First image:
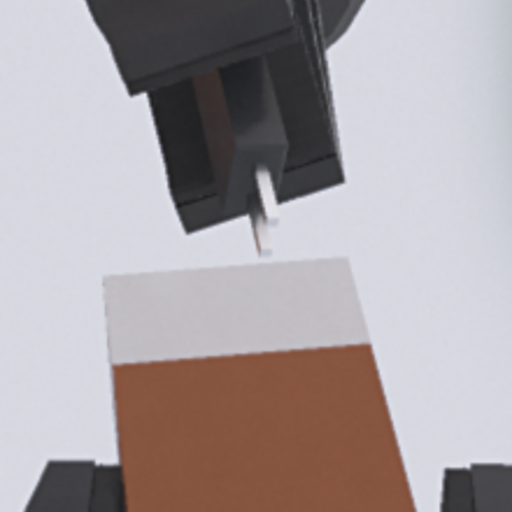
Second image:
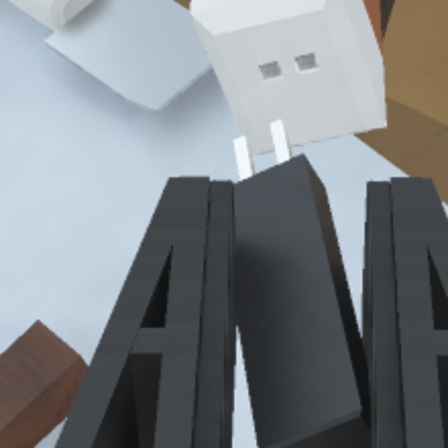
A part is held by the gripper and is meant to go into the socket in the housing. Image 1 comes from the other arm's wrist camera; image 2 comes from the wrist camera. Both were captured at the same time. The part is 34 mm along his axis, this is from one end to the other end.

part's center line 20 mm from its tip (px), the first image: (231, 82)
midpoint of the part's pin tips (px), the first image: (269, 237)
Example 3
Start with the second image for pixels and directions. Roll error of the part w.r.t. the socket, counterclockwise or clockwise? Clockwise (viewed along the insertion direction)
counterclockwise
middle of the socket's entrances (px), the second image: (288, 67)
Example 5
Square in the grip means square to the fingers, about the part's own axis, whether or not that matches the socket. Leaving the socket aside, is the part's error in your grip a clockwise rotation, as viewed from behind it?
No
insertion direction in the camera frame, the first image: [0.13, 0.69, -0.72]
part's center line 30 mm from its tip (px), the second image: (314, 404)
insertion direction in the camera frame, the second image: [0.02, -0.67, 0.74]
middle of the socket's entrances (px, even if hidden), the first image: (248, 319)
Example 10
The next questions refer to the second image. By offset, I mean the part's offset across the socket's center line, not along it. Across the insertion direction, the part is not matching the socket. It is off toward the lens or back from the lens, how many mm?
Toward the lens, 2.7 mm.
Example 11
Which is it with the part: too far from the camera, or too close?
Too close to the camera, 2.7 mm.
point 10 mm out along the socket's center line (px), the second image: (287, 139)
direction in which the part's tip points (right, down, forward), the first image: [0.17, 0.78, -0.60]
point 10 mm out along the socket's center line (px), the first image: (233, 243)
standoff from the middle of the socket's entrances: 12.3 mm
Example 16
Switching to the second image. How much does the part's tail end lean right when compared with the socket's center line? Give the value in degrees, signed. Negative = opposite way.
9
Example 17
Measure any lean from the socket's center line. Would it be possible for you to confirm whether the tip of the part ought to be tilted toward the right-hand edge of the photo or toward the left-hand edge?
It ought to be tilted toward the right-hand edge.
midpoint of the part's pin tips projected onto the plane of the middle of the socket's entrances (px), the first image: (289, 330)
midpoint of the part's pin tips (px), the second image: (259, 133)
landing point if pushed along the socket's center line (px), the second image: (262, 44)
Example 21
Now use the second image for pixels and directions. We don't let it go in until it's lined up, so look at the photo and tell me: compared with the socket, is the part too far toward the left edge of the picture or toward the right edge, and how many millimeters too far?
Toward the left edge, 2.4 mm
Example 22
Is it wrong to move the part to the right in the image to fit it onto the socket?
No
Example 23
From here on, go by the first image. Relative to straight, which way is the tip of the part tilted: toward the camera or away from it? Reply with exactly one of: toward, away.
away
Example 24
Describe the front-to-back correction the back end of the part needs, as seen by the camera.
Leaning away from the camera
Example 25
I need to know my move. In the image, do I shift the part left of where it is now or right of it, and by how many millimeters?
Left of it, 3.0 mm
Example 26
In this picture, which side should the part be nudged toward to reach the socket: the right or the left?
It should be nudged toward the left.
